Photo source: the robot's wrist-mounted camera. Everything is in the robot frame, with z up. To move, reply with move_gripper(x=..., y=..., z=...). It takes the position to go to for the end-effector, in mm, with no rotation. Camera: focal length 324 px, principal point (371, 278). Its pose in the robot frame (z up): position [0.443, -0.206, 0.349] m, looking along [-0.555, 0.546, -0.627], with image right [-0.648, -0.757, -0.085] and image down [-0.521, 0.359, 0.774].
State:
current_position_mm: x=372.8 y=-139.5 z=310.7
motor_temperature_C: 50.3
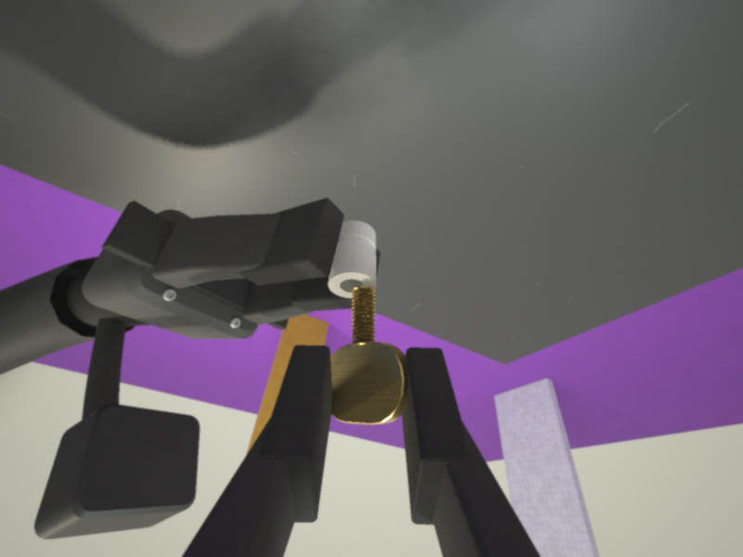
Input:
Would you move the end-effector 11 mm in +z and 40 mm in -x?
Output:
move_gripper(x=332.8, y=-139.5, z=321.7)
